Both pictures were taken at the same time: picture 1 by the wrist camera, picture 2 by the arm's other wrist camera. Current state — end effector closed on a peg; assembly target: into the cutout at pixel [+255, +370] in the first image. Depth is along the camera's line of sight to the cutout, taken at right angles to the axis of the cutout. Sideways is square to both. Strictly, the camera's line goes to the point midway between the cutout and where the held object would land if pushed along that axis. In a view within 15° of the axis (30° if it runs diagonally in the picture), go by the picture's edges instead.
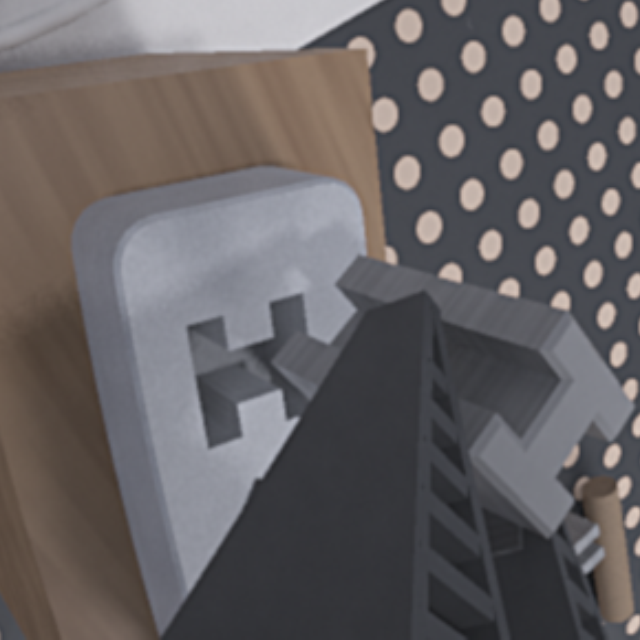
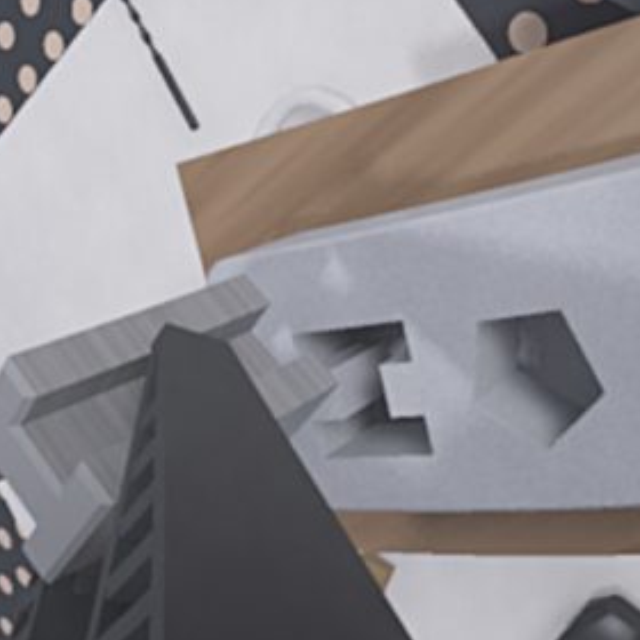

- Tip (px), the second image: (259, 370)
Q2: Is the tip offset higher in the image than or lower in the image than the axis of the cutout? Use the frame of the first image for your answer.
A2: Higher
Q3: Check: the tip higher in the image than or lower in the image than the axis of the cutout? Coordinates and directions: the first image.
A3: Higher
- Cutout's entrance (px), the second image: (360, 393)
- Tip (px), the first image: (351, 348)
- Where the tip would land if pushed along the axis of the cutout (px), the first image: (299, 325)
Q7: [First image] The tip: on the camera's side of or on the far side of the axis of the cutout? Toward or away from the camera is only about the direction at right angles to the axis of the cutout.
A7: Far side
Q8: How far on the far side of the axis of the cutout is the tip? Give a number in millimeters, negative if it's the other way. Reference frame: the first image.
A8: 3.3
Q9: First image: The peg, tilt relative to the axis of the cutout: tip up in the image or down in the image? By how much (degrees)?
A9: 0°
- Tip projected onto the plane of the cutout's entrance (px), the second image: (320, 340)
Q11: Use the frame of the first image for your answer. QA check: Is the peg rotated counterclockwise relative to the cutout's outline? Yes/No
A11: Yes
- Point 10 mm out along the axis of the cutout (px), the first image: (293, 391)
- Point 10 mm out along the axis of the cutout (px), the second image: (316, 419)
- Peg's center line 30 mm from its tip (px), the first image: (514, 413)
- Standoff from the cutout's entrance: 13.1 mm
